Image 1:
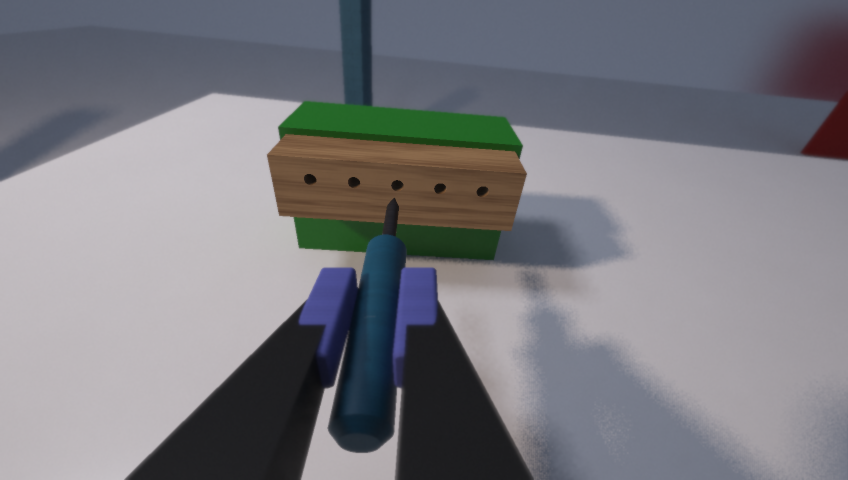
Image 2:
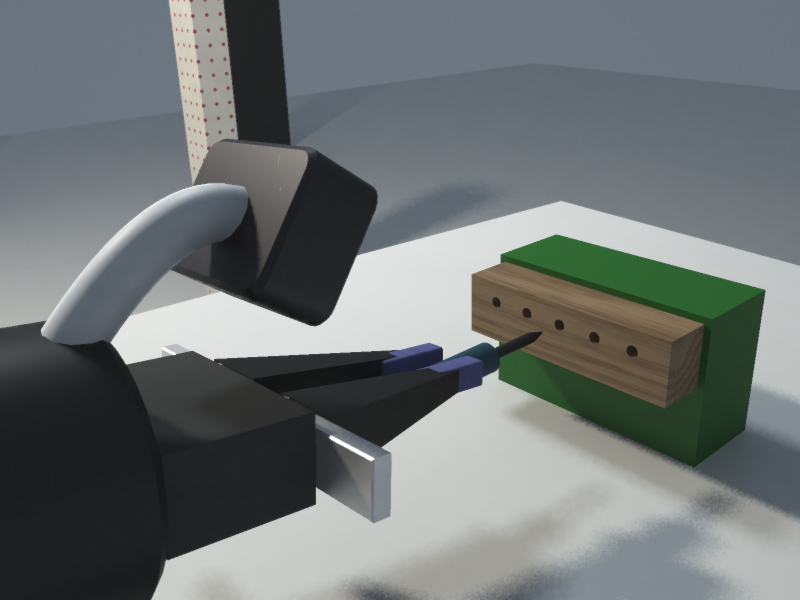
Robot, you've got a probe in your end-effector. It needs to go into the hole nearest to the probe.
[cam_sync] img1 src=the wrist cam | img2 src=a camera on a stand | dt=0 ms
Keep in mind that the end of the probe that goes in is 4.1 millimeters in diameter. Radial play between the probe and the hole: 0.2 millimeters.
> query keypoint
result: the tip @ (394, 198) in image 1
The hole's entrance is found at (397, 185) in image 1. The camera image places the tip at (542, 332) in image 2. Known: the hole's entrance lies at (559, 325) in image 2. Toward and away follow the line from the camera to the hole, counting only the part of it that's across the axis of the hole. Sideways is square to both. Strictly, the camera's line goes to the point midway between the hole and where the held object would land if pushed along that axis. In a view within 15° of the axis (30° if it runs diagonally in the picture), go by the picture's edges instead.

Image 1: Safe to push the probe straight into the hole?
Yes. It's lined up and straight, so guide it straight in.

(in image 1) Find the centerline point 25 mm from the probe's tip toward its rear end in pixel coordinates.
(388, 241)

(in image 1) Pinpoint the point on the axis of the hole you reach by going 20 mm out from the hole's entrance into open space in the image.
(393, 214)

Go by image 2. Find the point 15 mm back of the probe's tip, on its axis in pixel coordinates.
(515, 344)

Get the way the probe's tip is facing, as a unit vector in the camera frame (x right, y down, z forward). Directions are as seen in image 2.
[0.76, -0.27, 0.60]

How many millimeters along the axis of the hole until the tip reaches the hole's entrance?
9 mm

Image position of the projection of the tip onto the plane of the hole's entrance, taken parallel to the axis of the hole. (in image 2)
(558, 324)

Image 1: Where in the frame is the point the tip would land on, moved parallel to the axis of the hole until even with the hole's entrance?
(396, 185)
